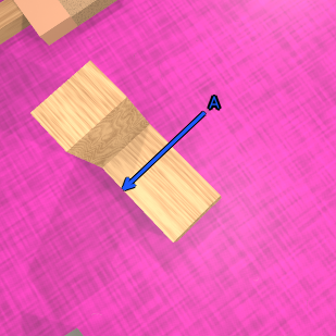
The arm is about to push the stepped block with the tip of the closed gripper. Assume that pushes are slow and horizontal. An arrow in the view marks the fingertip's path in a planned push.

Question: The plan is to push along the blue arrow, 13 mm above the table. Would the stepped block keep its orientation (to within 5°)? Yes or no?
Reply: No
